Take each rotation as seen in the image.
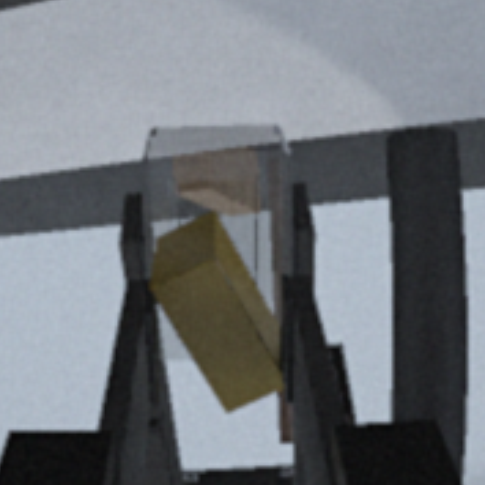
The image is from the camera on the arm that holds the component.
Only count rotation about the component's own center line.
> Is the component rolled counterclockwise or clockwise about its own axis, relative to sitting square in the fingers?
Counterclockwise

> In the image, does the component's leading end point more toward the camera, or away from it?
Away
